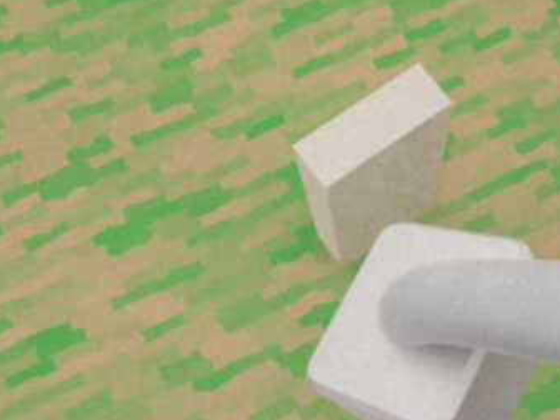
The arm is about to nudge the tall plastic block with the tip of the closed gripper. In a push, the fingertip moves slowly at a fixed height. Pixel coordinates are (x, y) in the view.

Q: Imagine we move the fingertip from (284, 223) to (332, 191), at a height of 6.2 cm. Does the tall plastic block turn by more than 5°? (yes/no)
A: no
